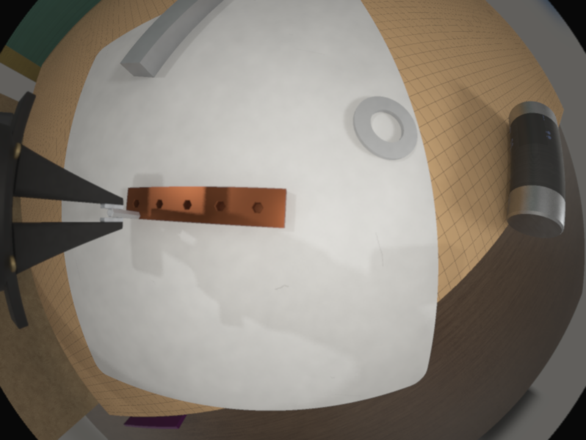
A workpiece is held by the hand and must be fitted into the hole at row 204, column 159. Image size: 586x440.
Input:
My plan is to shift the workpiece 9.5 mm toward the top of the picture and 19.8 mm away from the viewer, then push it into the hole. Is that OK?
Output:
Not yet. That move goes the wrong way. Swing the workpiece's tail end 2 degrees toward the bottom of the picture and 12 degrees away from the viewer, pivoting on its tip. Turn it 2 degrees clockwise, as seen from its tail end. Shift the workpiece 9.5 mm toward the top of the picture and 19.8 mm toward the viewer. Then guide it straight in.

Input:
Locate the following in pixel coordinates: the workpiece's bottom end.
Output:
[137, 215]

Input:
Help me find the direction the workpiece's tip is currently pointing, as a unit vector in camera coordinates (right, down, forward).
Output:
[-0.20, 0.04, 0.98]

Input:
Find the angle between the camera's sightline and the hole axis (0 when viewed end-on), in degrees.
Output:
38 degrees

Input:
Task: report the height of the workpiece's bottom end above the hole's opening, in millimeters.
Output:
0.7 mm
